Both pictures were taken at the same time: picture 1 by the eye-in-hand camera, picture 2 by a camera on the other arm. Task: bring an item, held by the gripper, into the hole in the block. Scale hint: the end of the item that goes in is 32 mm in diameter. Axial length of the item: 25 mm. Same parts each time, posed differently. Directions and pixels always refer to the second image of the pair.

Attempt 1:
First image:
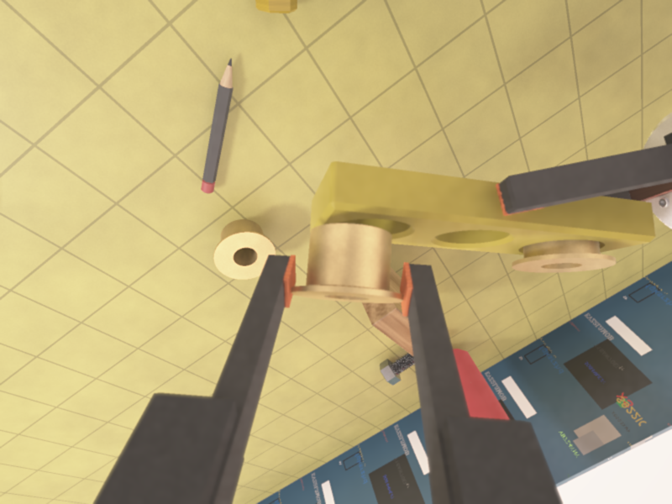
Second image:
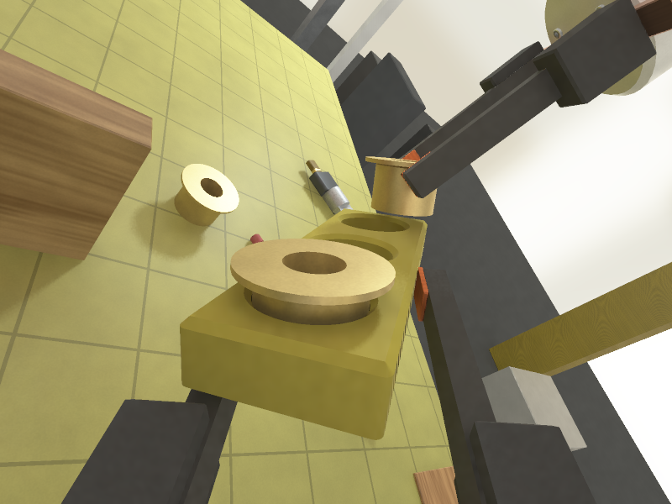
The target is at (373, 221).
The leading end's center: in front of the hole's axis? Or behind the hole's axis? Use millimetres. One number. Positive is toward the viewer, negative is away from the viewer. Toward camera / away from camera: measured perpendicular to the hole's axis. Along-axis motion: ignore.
-11.0

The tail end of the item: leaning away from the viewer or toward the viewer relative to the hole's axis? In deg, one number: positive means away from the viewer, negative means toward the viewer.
2

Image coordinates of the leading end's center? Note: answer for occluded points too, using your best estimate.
(401, 209)

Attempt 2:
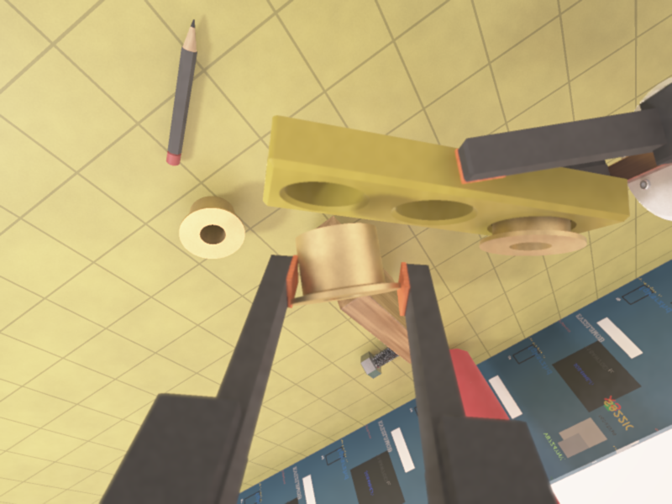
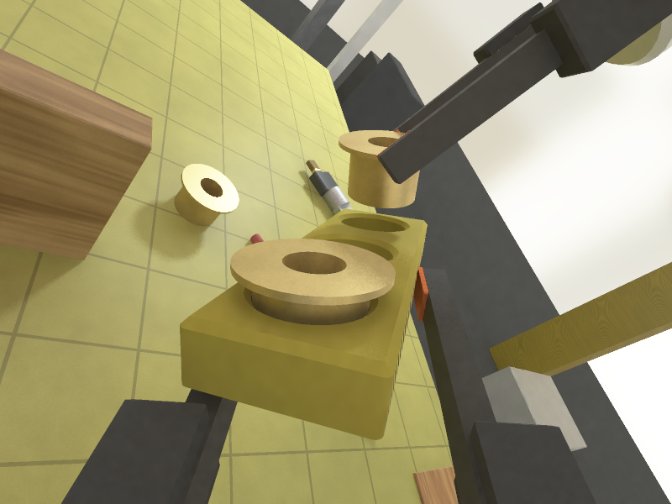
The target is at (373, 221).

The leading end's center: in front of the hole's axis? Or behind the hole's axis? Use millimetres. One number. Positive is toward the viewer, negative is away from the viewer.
5.5

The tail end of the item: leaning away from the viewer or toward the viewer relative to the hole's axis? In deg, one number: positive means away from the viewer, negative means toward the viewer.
-13

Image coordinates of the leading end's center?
(381, 194)

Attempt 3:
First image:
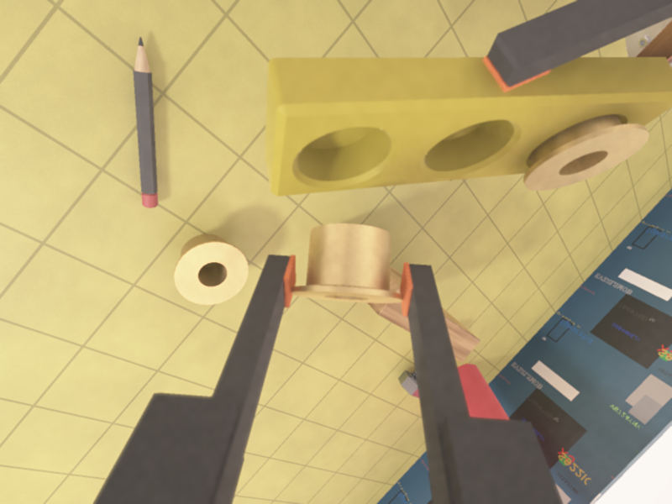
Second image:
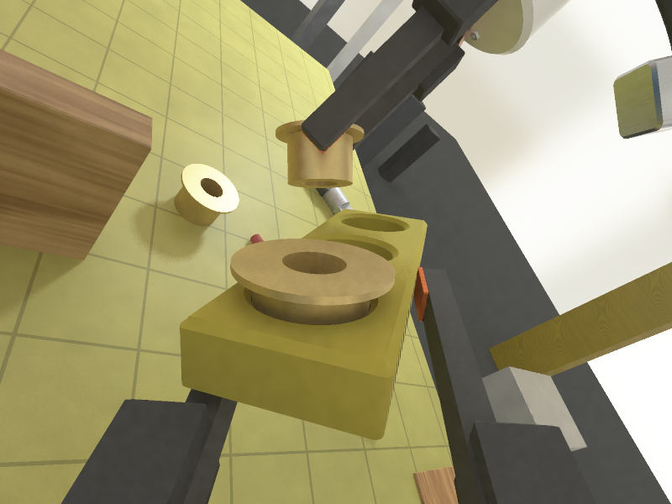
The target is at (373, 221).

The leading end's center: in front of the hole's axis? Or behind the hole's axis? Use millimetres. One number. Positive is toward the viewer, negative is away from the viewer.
-1.4

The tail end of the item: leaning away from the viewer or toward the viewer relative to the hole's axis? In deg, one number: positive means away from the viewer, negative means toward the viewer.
16

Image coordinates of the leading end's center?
(320, 183)

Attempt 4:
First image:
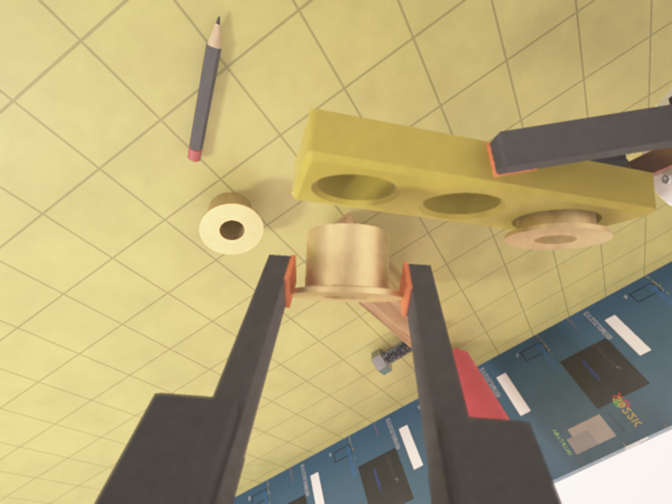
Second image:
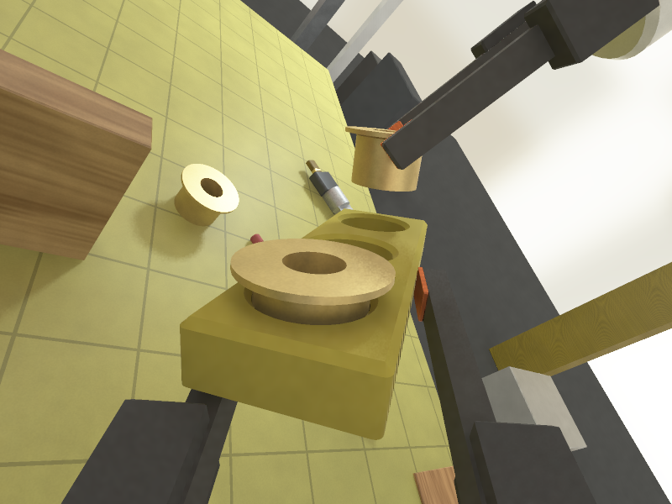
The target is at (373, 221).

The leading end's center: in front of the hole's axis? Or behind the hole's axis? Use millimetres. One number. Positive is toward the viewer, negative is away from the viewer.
-2.1

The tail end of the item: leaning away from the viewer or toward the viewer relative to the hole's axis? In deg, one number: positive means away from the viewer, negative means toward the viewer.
-2

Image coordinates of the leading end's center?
(383, 184)

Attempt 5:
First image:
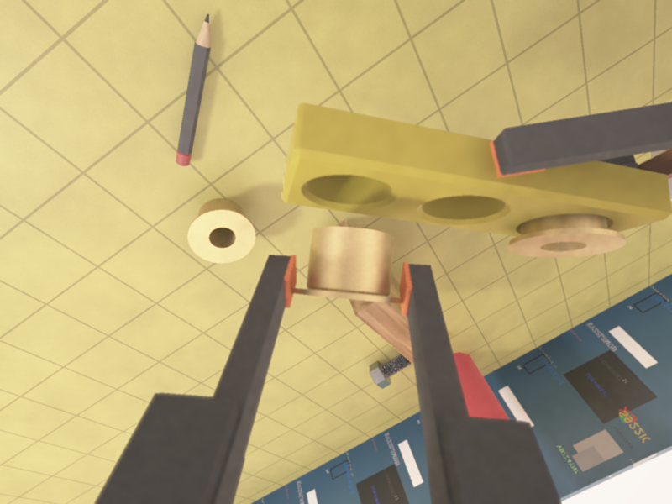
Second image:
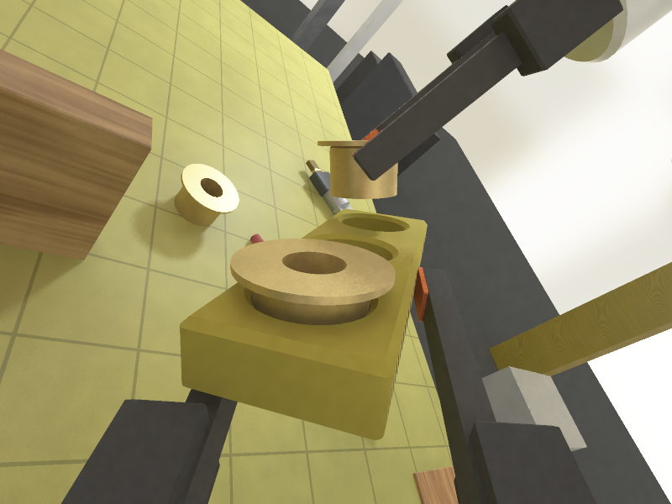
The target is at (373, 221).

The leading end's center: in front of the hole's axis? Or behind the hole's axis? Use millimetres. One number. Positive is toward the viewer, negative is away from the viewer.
3.1

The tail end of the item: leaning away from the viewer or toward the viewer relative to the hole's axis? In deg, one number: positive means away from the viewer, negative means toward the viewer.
1

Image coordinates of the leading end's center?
(363, 194)
